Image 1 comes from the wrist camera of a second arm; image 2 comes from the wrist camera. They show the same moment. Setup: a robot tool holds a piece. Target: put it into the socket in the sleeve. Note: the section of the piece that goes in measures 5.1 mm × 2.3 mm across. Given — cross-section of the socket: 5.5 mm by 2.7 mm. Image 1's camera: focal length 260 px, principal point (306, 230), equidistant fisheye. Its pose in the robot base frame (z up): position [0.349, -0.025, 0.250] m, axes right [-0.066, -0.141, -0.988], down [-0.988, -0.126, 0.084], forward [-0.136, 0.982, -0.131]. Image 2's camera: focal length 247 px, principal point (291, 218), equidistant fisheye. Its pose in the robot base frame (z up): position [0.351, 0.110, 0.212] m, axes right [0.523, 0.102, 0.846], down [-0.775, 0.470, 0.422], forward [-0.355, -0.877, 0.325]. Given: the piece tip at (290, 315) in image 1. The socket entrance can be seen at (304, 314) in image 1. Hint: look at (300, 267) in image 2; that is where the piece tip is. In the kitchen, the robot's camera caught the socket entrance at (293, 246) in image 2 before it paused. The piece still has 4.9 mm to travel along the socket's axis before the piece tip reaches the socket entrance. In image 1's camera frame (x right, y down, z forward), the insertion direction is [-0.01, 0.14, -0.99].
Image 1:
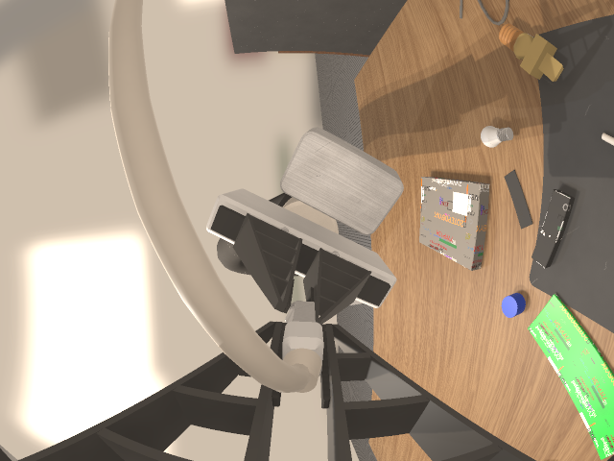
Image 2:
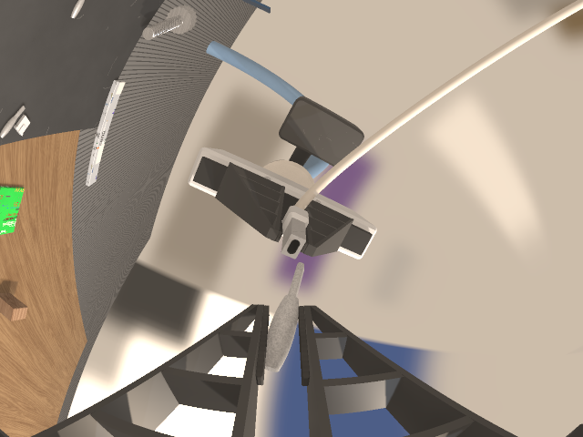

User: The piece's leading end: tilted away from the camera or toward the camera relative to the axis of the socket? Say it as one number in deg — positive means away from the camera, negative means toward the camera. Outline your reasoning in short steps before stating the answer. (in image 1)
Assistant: Leading end at (290, 315)
10 mm back along its center line: (294, 313)
If it were straight, that would be at (292, 303)
The difference has a component of 8.8 px away from the camera
At about 2.56 px/mm, that's 8.8 / 2.56 = 3.4 mm
Its tail end leans asin(3.4 / 10) = 20° that way, so its leading end points toward the camera
So: -20

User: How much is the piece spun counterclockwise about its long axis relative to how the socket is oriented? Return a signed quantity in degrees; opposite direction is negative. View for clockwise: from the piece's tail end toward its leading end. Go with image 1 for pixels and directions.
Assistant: +24

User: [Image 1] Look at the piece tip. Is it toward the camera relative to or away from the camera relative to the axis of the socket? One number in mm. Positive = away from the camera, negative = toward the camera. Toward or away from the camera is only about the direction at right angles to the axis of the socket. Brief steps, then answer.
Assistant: Image 1: leading end at (290, 315), socket at (304, 314)
Image 2: leading end at (300, 267), socket at (293, 246)
Let g be the gap along the axis, d the offset away from image 1's camera, and s the offset to the right in image 1
s ≈ -4.1 mm
In image 1 it looks -0.7 mm out along the axis: 0.44 g - 0.89 d - 0.05 s = -0.7
In image 2 it looks 6.5 mm out along the axis: 0.51 g + 0.81 d - 0.3 s = 6.5
Solving: g = 4.9 mm, d = 3.4 mm
So: +3.4

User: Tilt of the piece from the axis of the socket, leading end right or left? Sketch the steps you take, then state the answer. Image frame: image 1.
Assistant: Leading end at (290, 315)
10 mm back along its center line: (294, 313)
If it were straight, that would be at (292, 303)
The difference has a component of 2.8 px right
At about 2.86 px/mm, that's 2.8 / 2.86 = 1.0 mm
Its tail end leans asin(1.0 / 10) = 6° that way, so its leading end points left
So: left
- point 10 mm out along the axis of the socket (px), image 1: (304, 300)
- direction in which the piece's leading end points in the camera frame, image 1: [-0.07, -0.22, -0.97]
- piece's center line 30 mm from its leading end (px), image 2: (275, 353)
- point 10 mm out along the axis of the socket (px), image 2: (292, 263)
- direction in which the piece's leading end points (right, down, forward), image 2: [0.24, -0.63, 0.74]
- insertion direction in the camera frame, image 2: [0.03, -0.40, 0.92]
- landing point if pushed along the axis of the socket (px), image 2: (300, 258)
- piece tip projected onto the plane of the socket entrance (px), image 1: (289, 323)

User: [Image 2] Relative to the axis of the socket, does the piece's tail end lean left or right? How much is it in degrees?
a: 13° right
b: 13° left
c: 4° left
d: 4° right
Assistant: b

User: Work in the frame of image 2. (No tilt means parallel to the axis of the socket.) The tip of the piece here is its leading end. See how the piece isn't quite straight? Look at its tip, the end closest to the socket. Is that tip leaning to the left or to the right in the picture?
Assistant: Right
